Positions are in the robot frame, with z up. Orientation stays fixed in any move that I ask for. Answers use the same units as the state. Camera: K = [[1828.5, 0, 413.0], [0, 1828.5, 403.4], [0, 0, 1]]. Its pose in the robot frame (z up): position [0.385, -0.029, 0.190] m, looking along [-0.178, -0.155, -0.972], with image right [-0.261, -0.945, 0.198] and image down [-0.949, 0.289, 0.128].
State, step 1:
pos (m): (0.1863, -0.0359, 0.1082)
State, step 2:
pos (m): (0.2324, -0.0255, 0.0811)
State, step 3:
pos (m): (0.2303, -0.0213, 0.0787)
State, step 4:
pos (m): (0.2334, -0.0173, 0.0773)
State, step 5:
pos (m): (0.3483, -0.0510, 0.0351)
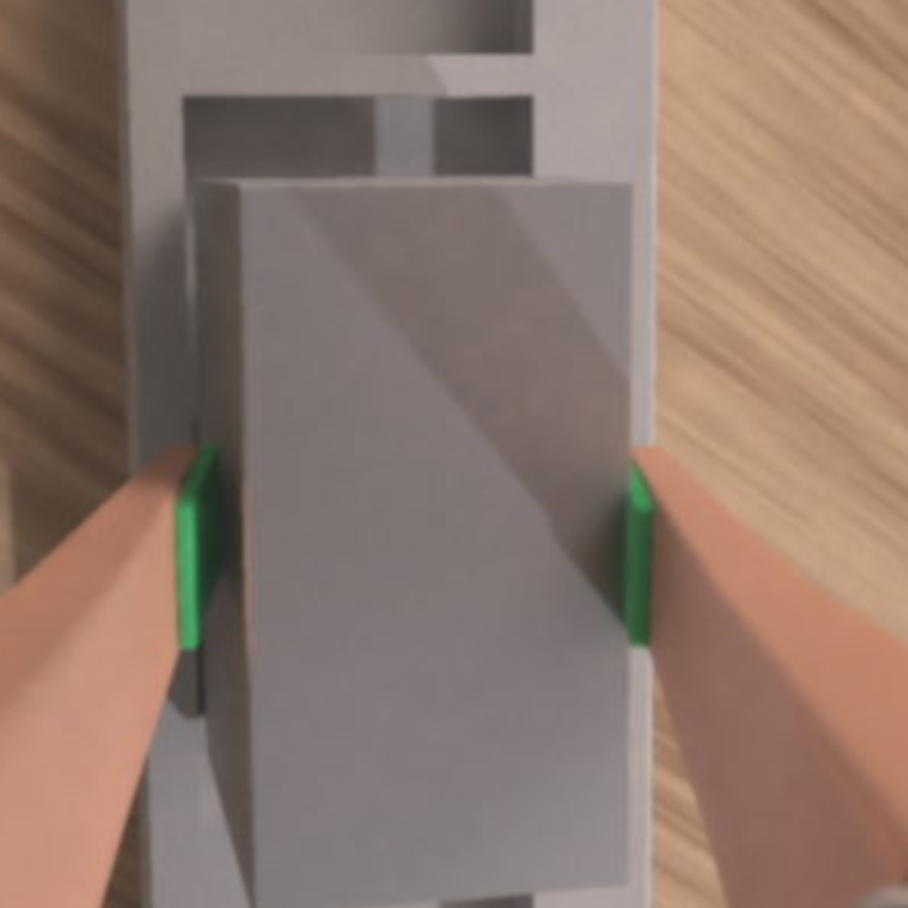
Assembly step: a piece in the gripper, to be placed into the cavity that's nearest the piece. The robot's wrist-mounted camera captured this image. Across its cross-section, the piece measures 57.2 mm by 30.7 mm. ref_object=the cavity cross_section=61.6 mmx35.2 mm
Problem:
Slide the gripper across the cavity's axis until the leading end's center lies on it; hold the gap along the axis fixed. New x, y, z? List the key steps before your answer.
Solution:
Now at (0.3483, -0.0510, 0.0351)
Move by (0.0052, -0.0030, 0.0000)
x: 0.3483 + 0.0052 = 0.3535
y: -0.0510 - 0.0030 = -0.0540
z: 0.0351 + 0.0000 = 0.0351
=> (0.3535, -0.0540, 0.0351)

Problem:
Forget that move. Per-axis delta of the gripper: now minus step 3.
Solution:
(0.1180, -0.0297, -0.0436)

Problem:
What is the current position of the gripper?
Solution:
(0.3483, -0.0510, 0.0351)
